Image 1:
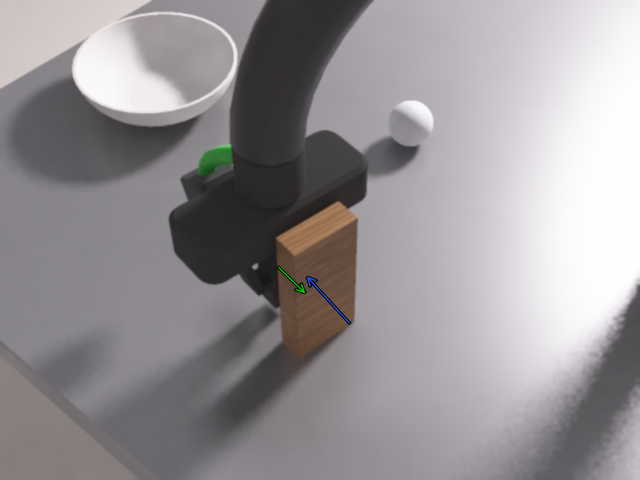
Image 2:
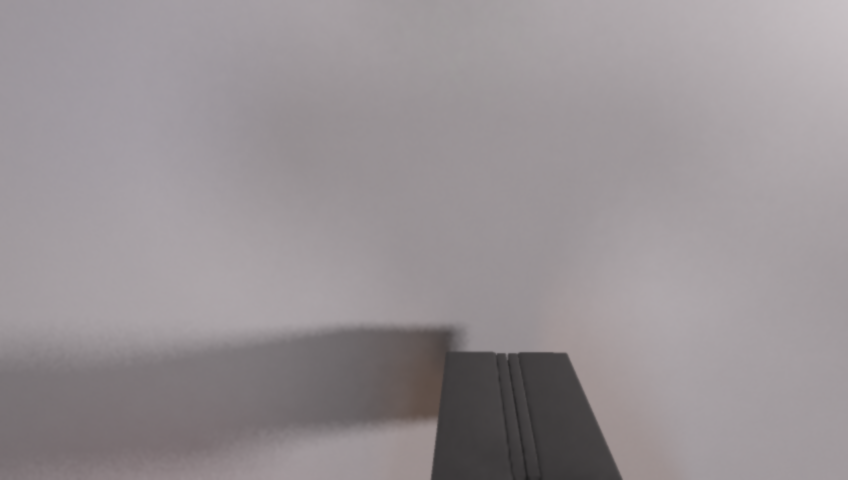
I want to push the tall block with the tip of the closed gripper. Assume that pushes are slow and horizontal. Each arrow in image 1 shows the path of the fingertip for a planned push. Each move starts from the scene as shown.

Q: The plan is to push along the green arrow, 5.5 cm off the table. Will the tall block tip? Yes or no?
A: Yes

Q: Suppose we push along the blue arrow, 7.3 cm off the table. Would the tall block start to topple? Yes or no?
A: Yes
